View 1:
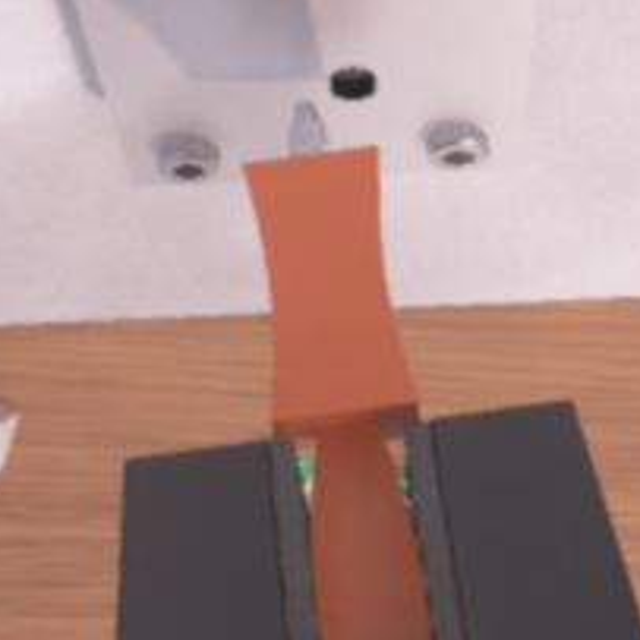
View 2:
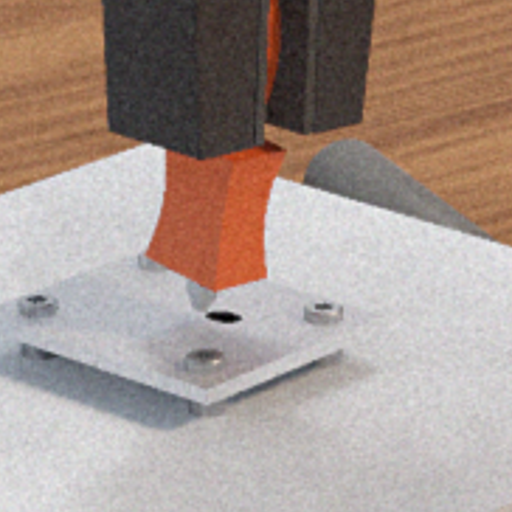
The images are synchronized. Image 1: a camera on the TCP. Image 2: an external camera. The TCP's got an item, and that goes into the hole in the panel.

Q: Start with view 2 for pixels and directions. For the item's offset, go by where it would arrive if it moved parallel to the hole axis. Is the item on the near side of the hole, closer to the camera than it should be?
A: Yes
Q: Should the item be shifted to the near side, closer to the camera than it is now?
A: No
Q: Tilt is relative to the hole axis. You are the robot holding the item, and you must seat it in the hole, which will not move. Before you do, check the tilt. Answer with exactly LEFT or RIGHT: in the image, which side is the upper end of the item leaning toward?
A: RIGHT
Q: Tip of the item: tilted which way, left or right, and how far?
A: 10° to the left
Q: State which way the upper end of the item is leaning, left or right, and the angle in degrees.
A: Right, 10 degrees
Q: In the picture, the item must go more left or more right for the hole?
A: More right
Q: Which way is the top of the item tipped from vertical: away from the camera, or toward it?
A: toward
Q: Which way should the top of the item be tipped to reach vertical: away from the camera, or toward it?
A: away
